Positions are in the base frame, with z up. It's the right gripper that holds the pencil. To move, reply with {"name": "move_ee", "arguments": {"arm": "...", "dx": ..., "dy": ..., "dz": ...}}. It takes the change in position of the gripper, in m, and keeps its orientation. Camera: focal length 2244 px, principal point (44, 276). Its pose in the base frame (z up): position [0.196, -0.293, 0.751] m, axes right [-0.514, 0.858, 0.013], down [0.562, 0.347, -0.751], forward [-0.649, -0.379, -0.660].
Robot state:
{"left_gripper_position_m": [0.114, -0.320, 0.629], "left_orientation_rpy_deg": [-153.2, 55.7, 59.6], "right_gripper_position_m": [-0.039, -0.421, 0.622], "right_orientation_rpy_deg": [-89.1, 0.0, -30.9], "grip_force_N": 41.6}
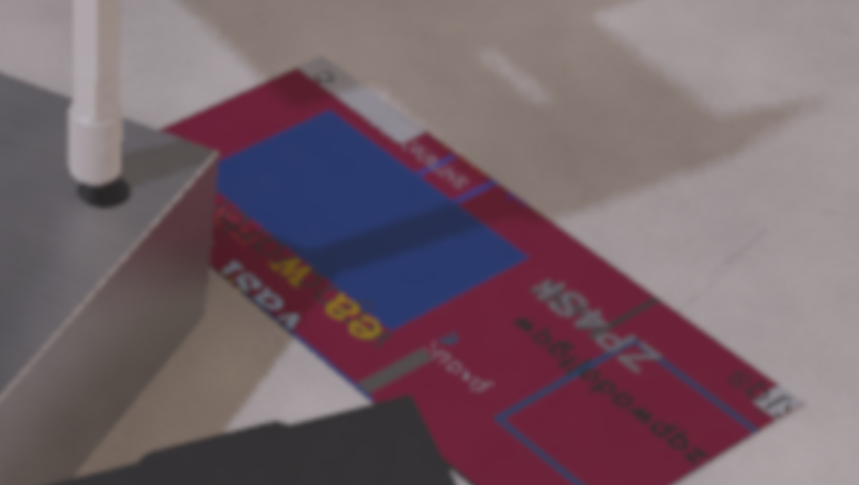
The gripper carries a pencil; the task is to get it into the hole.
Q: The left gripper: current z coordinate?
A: 0.629
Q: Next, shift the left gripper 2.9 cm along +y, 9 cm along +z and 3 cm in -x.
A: {"name": "move_ee", "arguments": {"arm": "left", "dx": -0.030, "dy": 0.029, "dz": 0.090}}
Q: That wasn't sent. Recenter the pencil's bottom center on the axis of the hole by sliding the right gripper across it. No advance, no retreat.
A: {"name": "move_ee", "arguments": {"arm": "right", "dx": 0.001, "dy": 0.002, "dz": 0.000}}
